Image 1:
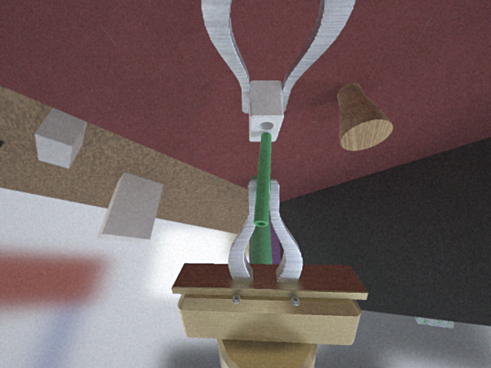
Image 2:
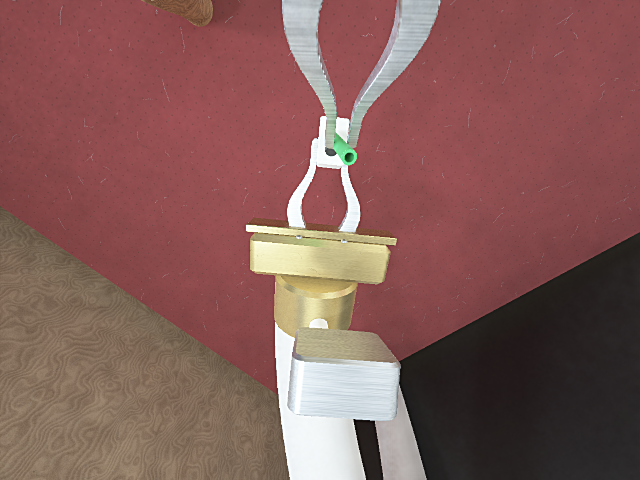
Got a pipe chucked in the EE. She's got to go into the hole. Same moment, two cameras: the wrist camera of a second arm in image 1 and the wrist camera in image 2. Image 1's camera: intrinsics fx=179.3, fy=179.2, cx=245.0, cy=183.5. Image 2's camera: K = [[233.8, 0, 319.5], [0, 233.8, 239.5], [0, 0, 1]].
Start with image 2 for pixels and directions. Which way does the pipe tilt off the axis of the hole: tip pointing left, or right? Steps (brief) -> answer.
Tip at (331,135)
50 mm back along its center line: (346,153)
If it were straight, that would be at (339,108)
The difference has a component of 8.4 px right
At about 2.33 px/mm, that's 8.4 / 2.33 = 3.6 mm
Its back end leans asin(3.6 / 50) = 4° that way, so its tip points left
=> left
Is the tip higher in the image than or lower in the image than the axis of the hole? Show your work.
Tip at (331,135), hole at (331,149)
Gap along the axis ≈ 2.2 mm
Pushed straight in, it lands at (331,136)
Its miss has a component of 12.8 px up in the image
Scale that way ≈ 1.67 px/mm
Offset = 12.8 / 1.67 = 7.7 mm
=> higher
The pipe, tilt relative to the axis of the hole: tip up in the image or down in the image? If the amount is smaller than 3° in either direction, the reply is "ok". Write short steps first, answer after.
Tip at (331,135)
50 mm back along its center line: (346,153)
If it were straight, that would be at (339,108)
The difference has a component of 43.5 px down in the image
At about 2.51 px/mm, that's 43.5 / 2.51 = 17.3 mm
Its back end leans asin(17.3 / 50) = 20° that way, so its tip points up in the image
=> up
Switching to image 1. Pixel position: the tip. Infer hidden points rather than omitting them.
(266,136)
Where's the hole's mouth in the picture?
(266,126)
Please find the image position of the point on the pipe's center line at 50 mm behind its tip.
(261,208)
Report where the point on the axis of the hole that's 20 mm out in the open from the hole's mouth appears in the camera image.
(267,158)
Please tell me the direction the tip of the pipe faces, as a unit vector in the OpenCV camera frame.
[0.11, -0.82, 0.56]
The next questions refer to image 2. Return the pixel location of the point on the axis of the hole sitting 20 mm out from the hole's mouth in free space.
(333,143)
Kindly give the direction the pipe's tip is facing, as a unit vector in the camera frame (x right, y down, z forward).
[-0.09, -0.53, 0.84]
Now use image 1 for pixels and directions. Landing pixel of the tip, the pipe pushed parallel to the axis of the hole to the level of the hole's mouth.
(266,133)
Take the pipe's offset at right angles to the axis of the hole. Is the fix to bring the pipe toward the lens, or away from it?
Toward the lens, 7.6 mm.
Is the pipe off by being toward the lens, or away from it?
Away from the lens, 7.6 mm.
